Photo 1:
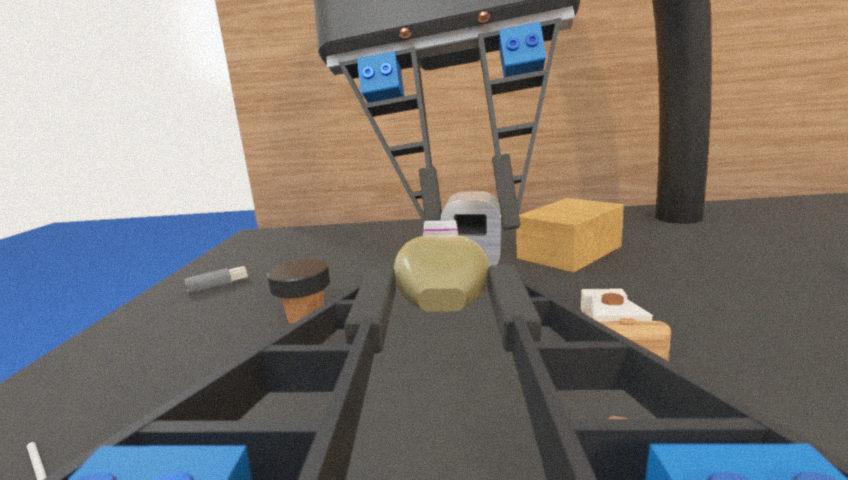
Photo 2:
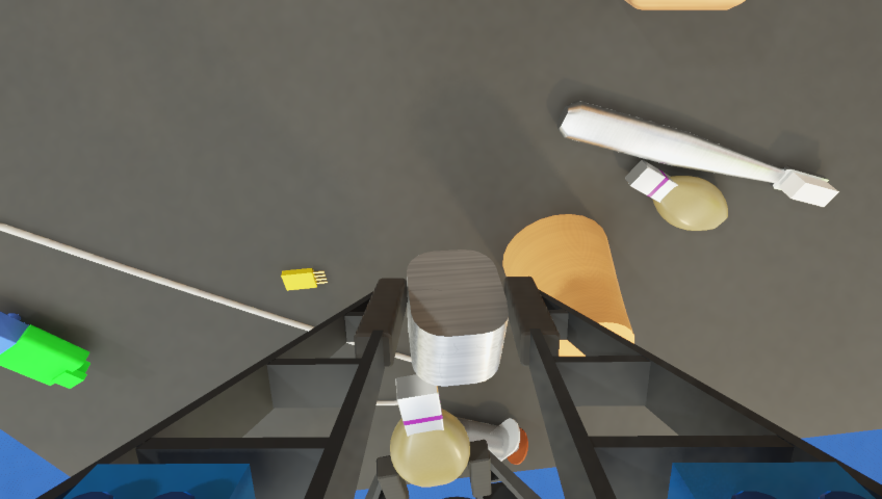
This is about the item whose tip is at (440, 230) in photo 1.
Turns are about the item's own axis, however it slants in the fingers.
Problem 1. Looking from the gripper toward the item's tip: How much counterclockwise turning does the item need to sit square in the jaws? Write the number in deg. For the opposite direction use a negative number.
0
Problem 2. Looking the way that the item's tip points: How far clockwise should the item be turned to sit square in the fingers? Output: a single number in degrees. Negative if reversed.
0
